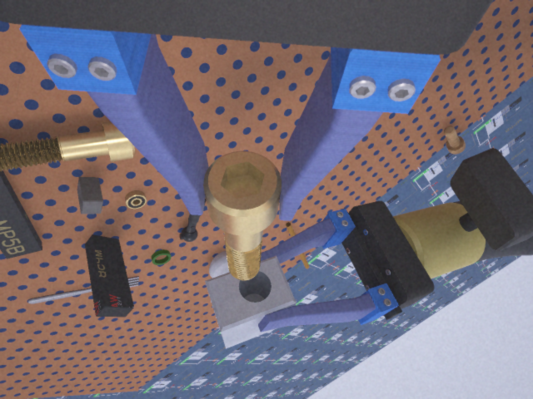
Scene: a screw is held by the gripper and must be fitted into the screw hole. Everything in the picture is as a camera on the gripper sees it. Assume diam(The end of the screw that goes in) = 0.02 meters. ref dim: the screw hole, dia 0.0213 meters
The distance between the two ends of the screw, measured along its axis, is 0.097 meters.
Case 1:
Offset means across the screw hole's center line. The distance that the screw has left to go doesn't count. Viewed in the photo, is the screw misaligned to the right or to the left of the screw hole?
Left
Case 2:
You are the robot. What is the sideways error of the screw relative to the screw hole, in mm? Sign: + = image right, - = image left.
-7.2 mm
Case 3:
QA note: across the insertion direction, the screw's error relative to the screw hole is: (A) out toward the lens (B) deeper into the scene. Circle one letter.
B
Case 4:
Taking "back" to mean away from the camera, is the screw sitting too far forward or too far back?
too far back
